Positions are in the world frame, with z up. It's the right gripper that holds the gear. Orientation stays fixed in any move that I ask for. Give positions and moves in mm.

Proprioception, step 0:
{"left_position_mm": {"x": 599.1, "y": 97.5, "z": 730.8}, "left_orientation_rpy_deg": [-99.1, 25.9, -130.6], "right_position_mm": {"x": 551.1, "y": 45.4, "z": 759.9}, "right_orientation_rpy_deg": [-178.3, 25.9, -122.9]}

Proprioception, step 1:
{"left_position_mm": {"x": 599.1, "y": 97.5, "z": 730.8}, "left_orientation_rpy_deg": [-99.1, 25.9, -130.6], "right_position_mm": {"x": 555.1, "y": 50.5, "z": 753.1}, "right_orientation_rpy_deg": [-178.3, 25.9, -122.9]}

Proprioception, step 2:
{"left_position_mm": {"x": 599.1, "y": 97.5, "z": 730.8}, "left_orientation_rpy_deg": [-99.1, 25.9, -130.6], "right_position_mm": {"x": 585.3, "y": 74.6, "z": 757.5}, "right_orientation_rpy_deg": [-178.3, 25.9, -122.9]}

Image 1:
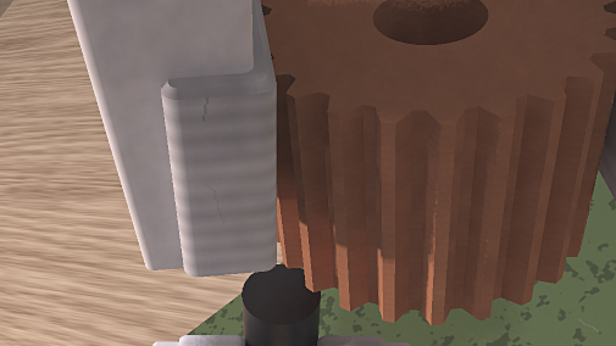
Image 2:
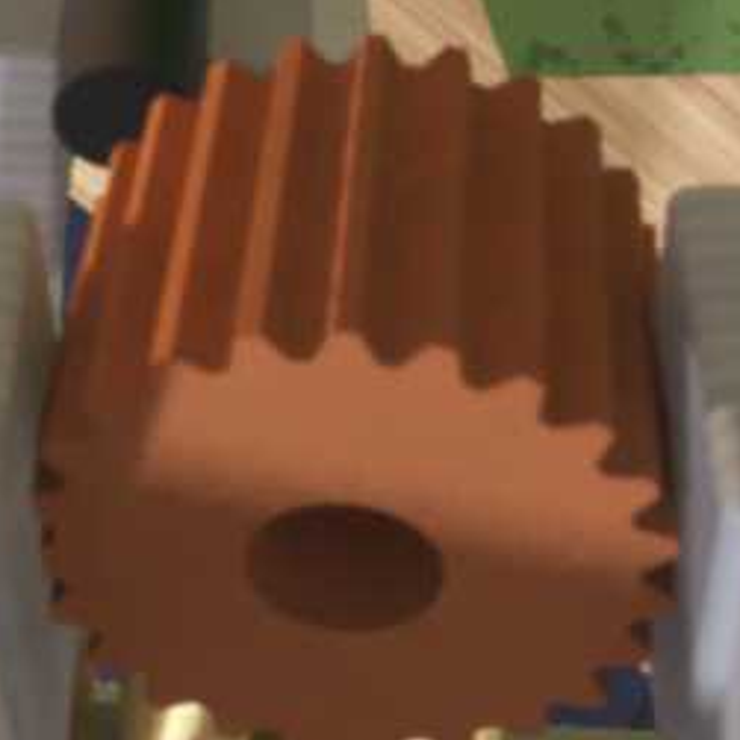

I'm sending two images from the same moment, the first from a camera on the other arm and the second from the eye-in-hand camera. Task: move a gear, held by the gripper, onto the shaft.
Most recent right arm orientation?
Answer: [-178.3, 25.9, -122.9]
